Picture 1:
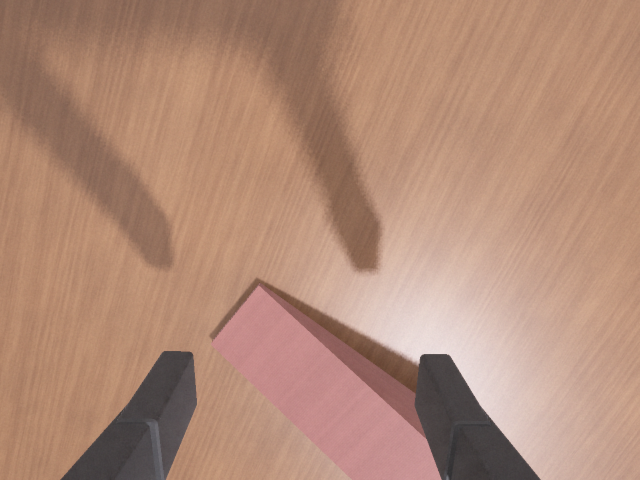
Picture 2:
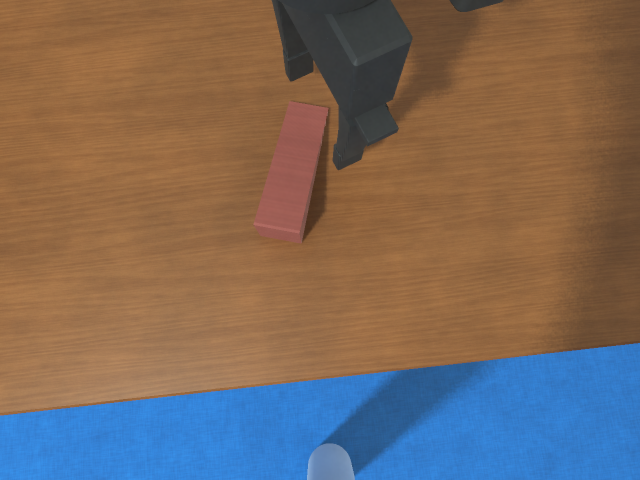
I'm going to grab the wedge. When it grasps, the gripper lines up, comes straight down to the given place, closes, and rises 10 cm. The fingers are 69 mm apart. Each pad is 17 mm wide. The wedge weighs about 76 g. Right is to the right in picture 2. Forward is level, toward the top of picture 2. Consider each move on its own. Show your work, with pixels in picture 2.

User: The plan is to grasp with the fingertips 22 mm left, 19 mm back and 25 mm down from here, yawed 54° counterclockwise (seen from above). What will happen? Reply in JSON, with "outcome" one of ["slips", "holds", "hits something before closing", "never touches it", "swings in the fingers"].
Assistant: Open fingertips: (252, 145) and (338, 157)
Their height above the table: 15 mm
Way in: clear.
The fingers overlap it by 6 mm from their tips.
Width at the pads: 33 mm
Once gripped, the pads press on it head-on.
Weight: about 76 g
Center of mass: (290, 185), 27 mm horizontally from the middle of where it's gripped
The pads can hold that.
Answer: {"outcome": "holds"}

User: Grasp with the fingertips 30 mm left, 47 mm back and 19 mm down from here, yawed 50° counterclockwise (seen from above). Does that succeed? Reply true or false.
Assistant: Open fingertips: (240, 172) and (328, 192)
Their height above the table: 22 mm
Way in: clear.
The fingers overlap it by 9 mm from their tips.
Width at the pads: 33 mm
Once gripped, the pads press on it head-on.
Weight: about 76 g
Center of mass: (290, 185), 2 mm horizontally from the middle of where it's gripped
The pads can hold that.
Answer: true

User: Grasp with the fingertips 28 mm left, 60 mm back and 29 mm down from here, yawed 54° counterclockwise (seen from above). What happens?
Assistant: Open fingertips: (243, 196) and (330, 209)
Their height above the table: 11 mm
Way in: clear.
The fingers overlap it by 23 mm from their tips.
Width at the pads: 33 mm
Once gripped, the pads press on it head-on.
Weight: about 76 g
Center of mass: (290, 185), 14 mm horizontally from the middle of where it's gripped
The pads can hold that.
Answer: It's held firmly, and lifts cleanly.

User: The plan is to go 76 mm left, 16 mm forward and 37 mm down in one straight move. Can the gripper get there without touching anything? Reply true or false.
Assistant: Path of the gripper's tip: (322, 114) to (231, 116)
Height above the table: 40 mm to 4 mm
After 40 mm, a finger hits the wedge at (291, 167).
Answer: false

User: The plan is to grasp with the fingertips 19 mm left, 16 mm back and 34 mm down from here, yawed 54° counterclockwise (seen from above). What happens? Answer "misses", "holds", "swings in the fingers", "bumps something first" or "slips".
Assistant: Open fingertips: (257, 146) and (341, 158)
Their height above the table: 6 mm
Way in: clear.
The fingers overlap it by 14 mm from their tips.
Width at the pads: 33 mm
Once gripped, the pads press on it head-on.
Weight: about 76 g
Center of mass: (290, 185), 30 mm horizontally from the middle of where it's gripped
The pads can hold that.
Answer: holds

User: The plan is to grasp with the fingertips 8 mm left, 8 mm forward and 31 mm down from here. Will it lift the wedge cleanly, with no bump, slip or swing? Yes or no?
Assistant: Open fingertips: (294, 88) and (332, 159)
Their height above the table: 9 mm
Way in: clear.
The fingers overlap it by 8 mm from their tips.
They meet a corner or a slope.
That's too steep for friction to hold.
Answer: No
